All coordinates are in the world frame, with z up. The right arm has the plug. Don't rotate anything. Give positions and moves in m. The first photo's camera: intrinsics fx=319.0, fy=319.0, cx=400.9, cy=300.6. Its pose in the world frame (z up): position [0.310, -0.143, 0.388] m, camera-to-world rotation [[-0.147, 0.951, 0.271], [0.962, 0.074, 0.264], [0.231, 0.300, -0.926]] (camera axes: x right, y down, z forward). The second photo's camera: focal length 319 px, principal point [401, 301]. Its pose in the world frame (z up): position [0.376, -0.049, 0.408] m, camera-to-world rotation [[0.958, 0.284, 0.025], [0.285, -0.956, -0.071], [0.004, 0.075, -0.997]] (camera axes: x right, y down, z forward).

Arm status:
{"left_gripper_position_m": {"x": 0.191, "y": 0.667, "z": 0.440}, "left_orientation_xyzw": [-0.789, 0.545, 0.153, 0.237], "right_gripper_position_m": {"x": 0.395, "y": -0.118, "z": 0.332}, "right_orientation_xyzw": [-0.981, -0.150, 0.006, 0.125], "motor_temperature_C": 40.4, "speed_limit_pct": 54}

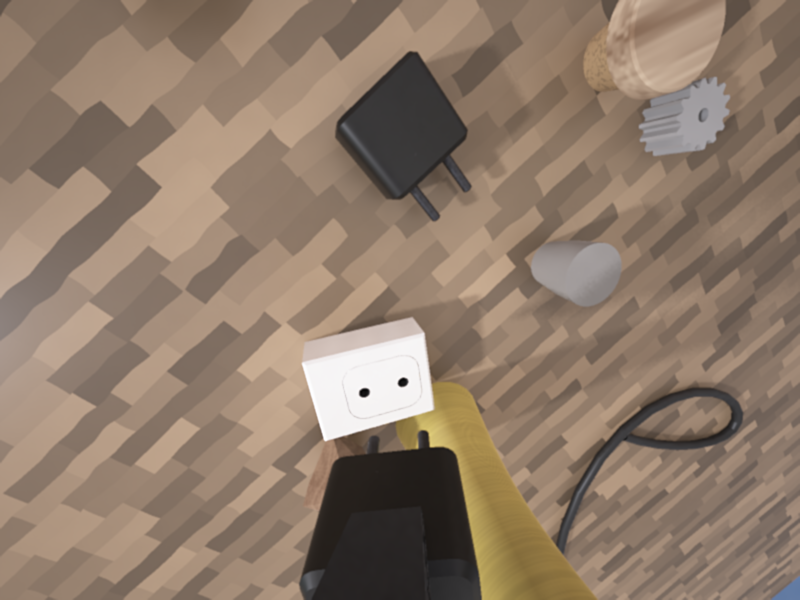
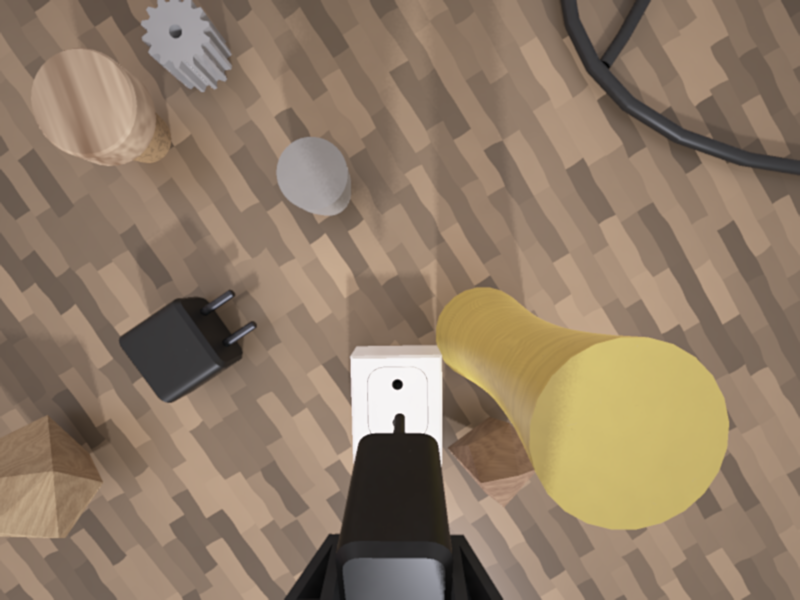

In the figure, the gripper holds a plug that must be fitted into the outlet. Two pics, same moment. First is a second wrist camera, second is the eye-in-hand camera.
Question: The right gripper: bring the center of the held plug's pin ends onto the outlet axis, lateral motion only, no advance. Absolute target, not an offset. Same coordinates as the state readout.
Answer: {"x": 0.394, "y": -0.118, "z": 0.332}
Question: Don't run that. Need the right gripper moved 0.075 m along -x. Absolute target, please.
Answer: {"x": 0.320, "y": -0.118, "z": 0.332}
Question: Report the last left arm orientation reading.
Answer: [-0.789, 0.545, 0.153, 0.237]
